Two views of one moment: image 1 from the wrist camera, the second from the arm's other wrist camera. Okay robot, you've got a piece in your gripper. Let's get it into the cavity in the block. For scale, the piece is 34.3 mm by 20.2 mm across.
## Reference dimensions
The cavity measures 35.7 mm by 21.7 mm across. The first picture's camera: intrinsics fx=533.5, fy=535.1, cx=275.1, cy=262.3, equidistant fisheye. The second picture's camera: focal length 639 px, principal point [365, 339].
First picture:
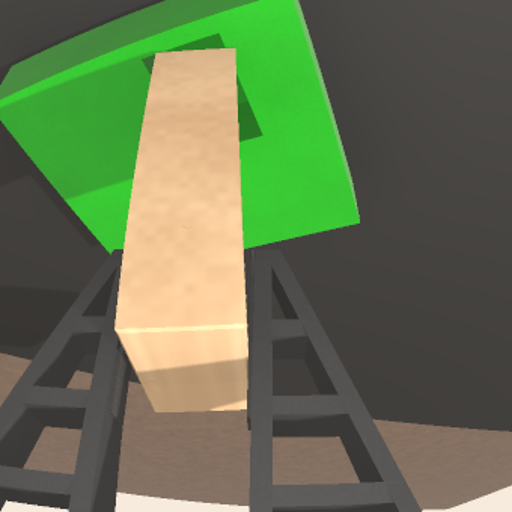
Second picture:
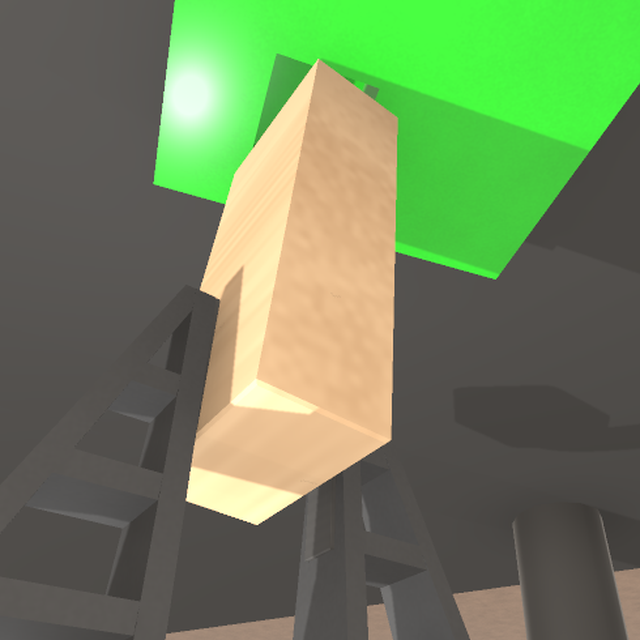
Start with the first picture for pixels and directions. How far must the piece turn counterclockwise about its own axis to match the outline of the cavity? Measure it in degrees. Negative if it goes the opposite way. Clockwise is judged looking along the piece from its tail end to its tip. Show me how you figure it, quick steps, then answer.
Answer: Across its tip, its midline runs from [165, 105] to [235, 101]
Matched to the cavity, that would run from [168, 113] to [233, 92]
So it's rolled about 18° clockwise
So: +18

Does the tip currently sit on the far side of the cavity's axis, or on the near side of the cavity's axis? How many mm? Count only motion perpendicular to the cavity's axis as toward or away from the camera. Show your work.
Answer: The first picture: tip at [200, 102], cavity at [205, 98]
The second picture: tip at [312, 145], cavity at [305, 143]
Let g be the gap along the axis, d the offset away from the first picture's camera, and s the offset to the right in the first picture
s ≈ -1.2 mm
In the first picture it looks 1.3 mm out along the axis: 0.58 g + 0.82 d + 0.01 s = 1.3
In the second picture it looks 0.1 mm out along the axis: 0.56 g - 0.67 d - 0.48 s = 0.1
Solving: g = 0.6 mm, d = 1.2 mm
So: 1.2 mm to the far side

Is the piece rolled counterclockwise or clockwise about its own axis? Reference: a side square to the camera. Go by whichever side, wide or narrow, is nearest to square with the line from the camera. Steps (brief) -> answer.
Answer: Across its tip, its midline runs from [165, 105] to [235, 101]
Square to the camera, that would run from [165, 101] to [235, 104]
So it's rolled about 7° counterclockwise
So: Counterclockwise

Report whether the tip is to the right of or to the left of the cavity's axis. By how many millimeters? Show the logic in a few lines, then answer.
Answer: Tip at [200, 102], cavity at [205, 98]
Gap along the axis ≈ 0.6 mm
Pushed straight in, it lands at [200, 101]
Its miss has a component of 4.3 px left
Scale that way ≈ 3.64 px/mm
Offset = 4.3 / 3.64 = 1.2 mm
So: 1.2 mm left
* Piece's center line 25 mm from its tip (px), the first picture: [197, 163]
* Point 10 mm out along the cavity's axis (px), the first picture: [202, 120]
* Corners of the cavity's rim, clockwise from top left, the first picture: [141, 59], [219, 32], [263, 135], [194, 154]
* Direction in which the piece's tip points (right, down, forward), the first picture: [-0.07, -0.80, 0.60]
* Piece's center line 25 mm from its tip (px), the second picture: [300, 216]
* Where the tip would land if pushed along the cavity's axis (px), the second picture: [313, 143]
